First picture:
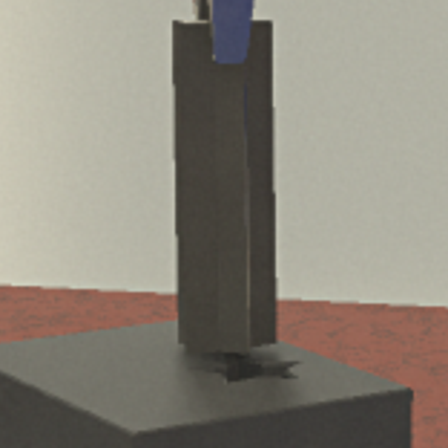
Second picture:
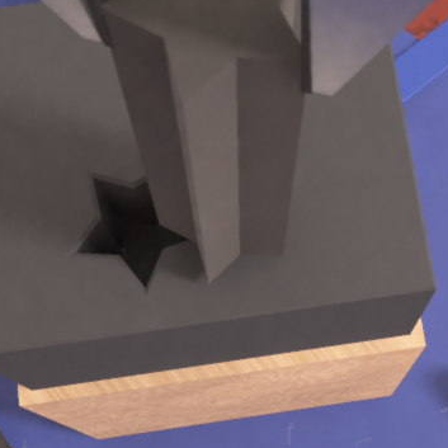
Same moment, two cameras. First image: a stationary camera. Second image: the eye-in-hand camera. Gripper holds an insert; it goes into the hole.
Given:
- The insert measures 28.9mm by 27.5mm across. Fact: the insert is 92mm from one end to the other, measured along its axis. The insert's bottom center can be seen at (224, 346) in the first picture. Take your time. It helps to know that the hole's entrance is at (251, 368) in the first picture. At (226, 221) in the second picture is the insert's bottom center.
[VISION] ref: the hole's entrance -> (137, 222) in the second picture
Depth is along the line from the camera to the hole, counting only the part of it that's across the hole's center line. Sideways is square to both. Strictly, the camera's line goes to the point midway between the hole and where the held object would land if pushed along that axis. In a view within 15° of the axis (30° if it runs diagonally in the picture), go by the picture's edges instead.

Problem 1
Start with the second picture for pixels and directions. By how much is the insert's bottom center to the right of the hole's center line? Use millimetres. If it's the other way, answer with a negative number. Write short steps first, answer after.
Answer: Bottom at (226, 221), hole at (137, 222)
Gap along the axis ≈ 1.9 mm
Pushed straight in, it lands at (227, 224)
Its miss has a component of 83.3 px to the right
Scale that way ≈ 4.36 px/mm
Offset = 83.3 / 4.36 = 19.1 mm
Answer: 19.1

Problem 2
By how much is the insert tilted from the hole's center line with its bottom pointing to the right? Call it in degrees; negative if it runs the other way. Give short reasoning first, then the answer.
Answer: Bottom at (226, 221)
50 mm back along its center line: (221, 132)
If it were straight, that would be at (205, 133)
The difference has a component of 15.4 px to the right
At about 5.64 px/mm, that's 15.4 / 5.64 = 2.7 mm
Its top leans asin(2.7 / 50) = 3° that way, so its bottom points to the left
Answer: -3

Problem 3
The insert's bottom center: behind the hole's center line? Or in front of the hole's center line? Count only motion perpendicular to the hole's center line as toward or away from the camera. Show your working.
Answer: The second picture: bottom at (226, 221), hole at (137, 222)
The first picture: bottom at (224, 346), hole at (251, 368)
Let g be the gap along the axis, d the offset away from the second picture's camera, and s the offset to the right in the second picture
s ≈ 19.1 mm
In the second picture it looks -9.1 mm out along the axis: 0.35 g + 0.93 d - 0.12 s = -9.1
In the first picture it looks 6.4 mm out along the axis: 0.97 g - 0.17 d + 0.17 s = 6.4
Solving: g = 1.8 mm, d = -8.0 mm
Answer: in front

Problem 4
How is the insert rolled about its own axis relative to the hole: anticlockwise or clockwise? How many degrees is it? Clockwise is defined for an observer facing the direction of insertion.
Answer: 23 deg clockwise
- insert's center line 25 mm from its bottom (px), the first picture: (223, 258)
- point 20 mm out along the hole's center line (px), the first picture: (251, 297)
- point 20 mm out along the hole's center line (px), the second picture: (120, 192)
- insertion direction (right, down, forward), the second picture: [0.00, 0.21, 0.98]
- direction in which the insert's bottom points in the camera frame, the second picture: [-0.06, 0.21, 0.98]
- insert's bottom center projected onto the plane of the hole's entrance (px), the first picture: (224, 352)

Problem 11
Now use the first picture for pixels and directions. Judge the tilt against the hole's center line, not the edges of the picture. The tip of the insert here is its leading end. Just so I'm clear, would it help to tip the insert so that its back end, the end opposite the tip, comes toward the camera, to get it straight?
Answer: Yes
